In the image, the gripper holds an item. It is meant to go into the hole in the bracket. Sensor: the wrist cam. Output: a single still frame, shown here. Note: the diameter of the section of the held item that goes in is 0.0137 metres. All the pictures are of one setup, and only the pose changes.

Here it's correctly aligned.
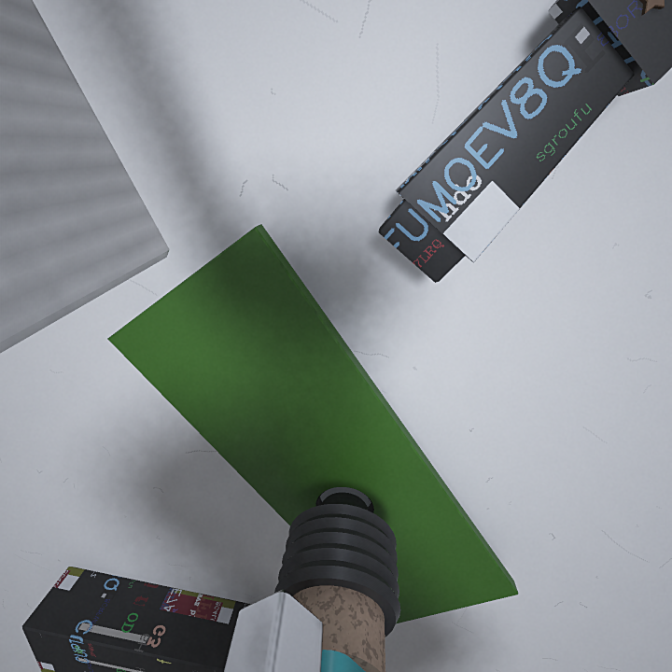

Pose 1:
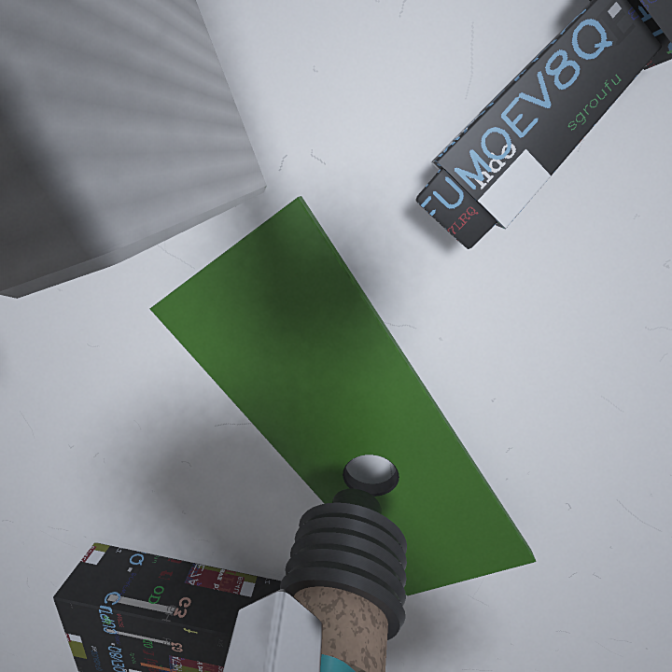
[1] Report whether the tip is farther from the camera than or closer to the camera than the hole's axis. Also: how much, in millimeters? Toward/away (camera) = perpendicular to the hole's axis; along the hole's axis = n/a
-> farther, 2.6 mm
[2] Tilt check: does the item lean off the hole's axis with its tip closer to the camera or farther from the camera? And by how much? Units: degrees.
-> closer, 4.2°
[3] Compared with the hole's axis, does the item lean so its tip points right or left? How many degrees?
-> right, 6.0°
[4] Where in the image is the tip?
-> [356, 504]
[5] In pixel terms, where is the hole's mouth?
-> [370, 476]

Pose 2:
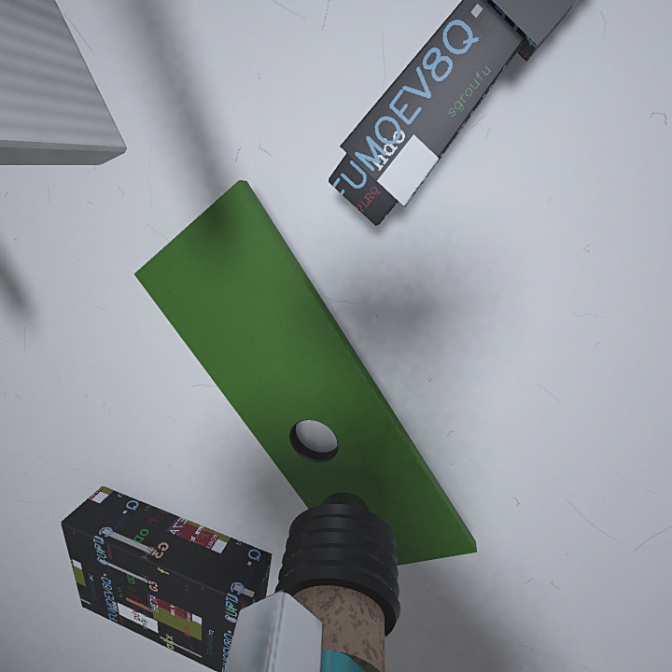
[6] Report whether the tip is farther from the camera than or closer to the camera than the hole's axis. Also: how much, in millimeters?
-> farther, 4.7 mm
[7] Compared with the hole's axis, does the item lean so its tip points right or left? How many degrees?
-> left, 9.9°
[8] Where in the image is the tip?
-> [344, 508]
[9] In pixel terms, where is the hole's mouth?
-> [313, 441]

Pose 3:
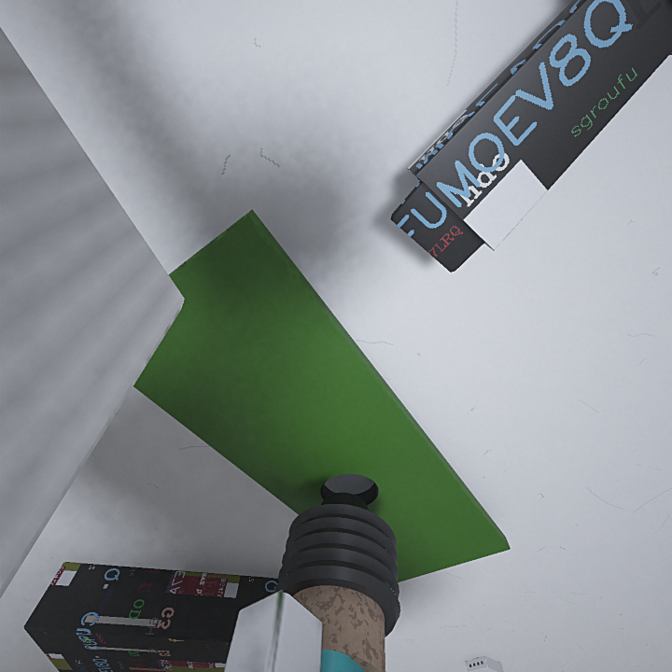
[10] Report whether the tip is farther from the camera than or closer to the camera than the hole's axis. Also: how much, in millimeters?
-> farther, 3.4 mm
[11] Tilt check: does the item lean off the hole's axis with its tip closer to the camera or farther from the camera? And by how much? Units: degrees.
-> farther, 7.2°
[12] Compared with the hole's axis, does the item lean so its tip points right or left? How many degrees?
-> right, 5.3°
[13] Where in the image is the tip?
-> [344, 508]
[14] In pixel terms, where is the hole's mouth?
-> [349, 492]

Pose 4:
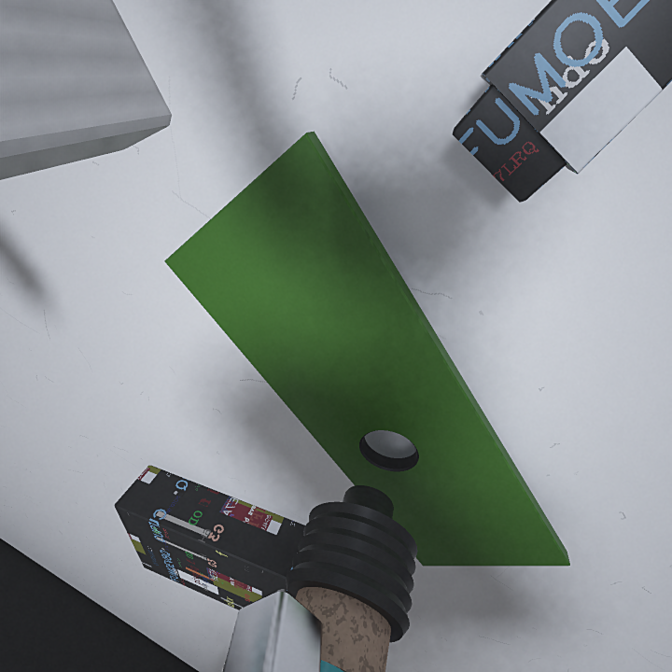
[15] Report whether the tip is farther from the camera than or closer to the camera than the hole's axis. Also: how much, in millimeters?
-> farther, 9.9 mm
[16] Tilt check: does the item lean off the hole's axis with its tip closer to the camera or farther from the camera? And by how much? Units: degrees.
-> closer, 0.8°
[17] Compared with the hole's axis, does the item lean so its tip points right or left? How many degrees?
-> right, 0.2°
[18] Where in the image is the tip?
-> [369, 500]
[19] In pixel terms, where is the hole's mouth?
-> [388, 451]

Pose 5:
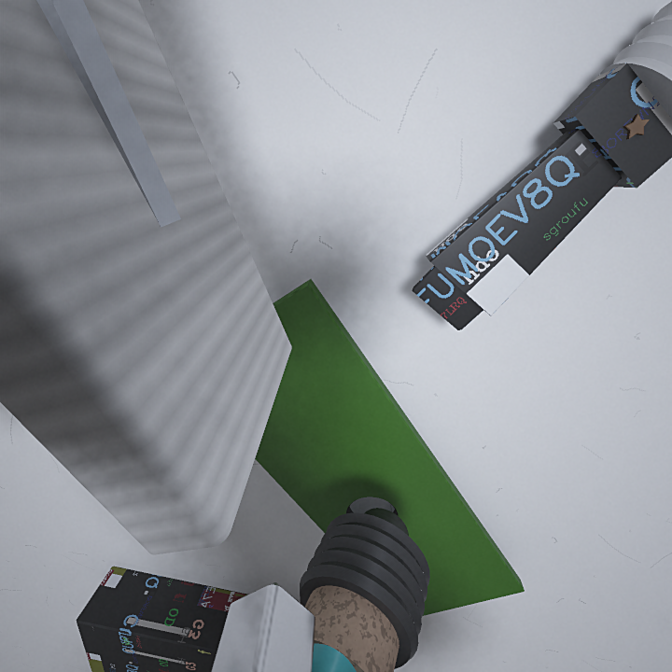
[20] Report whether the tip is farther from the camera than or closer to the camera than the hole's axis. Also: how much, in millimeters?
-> closer, 9.5 mm
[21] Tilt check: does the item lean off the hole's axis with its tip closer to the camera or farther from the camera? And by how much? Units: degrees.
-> farther, 5.2°
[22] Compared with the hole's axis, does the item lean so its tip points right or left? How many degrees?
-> right, 17.7°
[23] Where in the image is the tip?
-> [385, 526]
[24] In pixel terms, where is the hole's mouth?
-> [372, 515]

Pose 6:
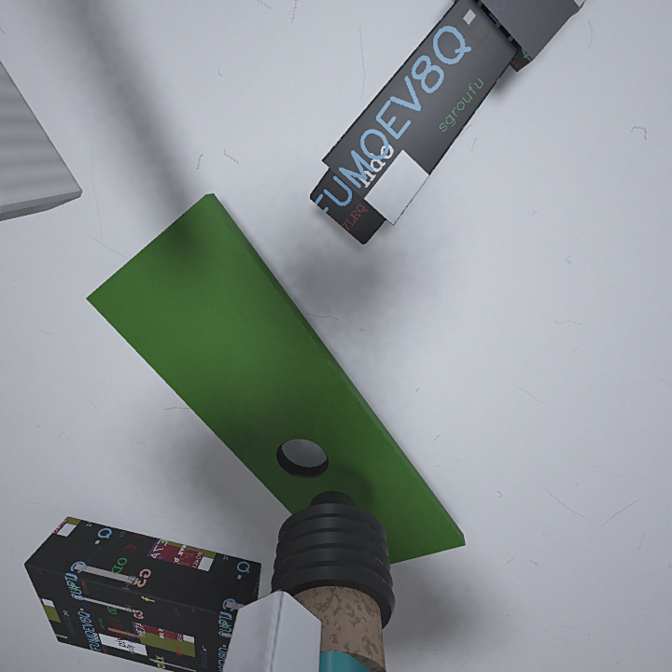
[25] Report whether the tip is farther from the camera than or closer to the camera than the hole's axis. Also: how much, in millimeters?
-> farther, 2.4 mm
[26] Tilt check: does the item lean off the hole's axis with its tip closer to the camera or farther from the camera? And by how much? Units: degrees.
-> farther, 2.0°
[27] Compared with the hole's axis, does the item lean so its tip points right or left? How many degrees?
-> left, 7.6°
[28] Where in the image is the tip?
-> [332, 507]
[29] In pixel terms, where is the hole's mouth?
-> [302, 459]

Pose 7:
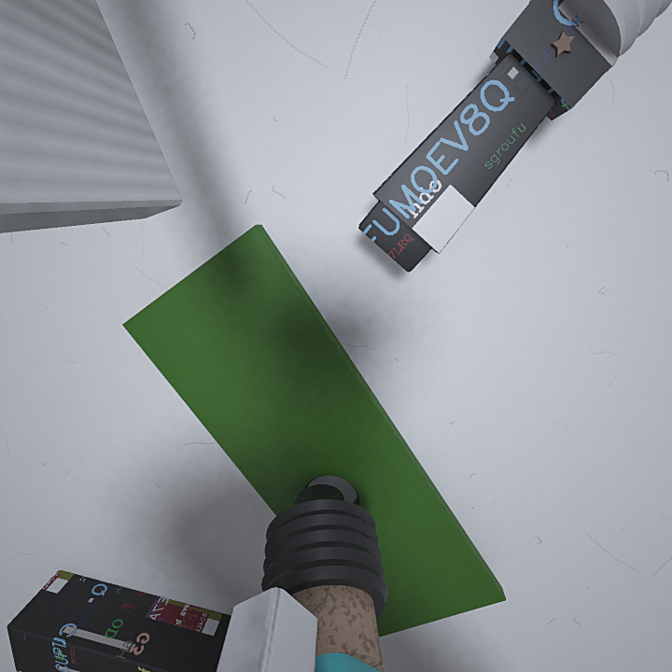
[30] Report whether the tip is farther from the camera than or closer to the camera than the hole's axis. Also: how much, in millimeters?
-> closer, 3.3 mm
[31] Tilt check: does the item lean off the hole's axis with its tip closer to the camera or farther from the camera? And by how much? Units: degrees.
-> closer, 9.4°
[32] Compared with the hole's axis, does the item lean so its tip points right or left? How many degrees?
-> left, 13.6°
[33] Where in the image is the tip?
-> [319, 499]
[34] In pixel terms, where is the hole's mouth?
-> [331, 498]
